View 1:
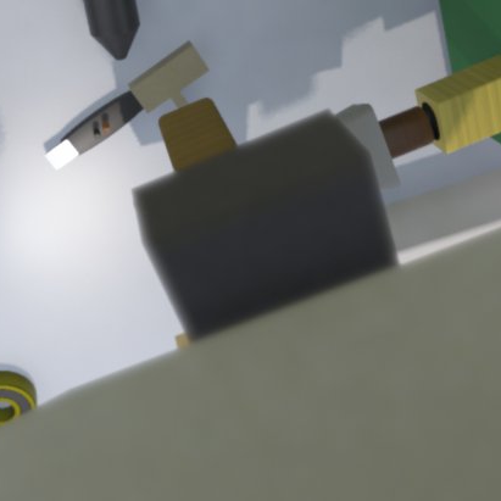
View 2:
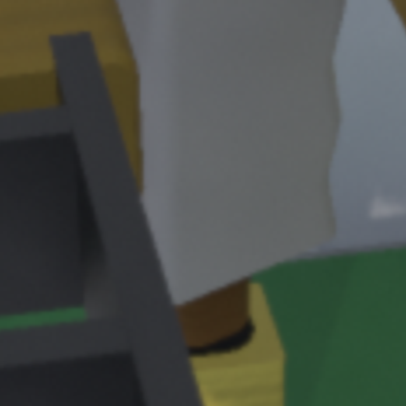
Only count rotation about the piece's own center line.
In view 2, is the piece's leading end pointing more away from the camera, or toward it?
Away
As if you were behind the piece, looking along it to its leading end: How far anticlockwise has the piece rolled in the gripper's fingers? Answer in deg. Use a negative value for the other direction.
+22
